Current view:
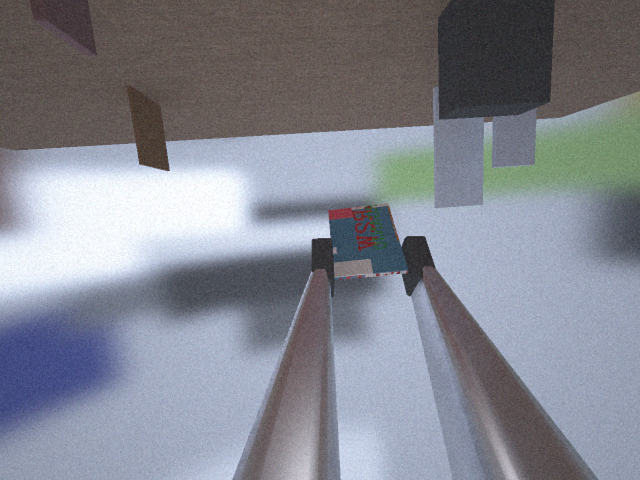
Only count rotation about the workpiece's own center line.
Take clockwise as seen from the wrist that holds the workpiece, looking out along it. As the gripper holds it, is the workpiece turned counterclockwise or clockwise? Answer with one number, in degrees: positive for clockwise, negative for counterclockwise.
-6.5
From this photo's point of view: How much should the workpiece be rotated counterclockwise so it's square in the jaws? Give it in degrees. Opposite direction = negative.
-6.5
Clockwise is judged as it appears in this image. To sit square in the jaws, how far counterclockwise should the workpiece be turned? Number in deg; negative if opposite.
-6.5
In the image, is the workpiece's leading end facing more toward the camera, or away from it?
away
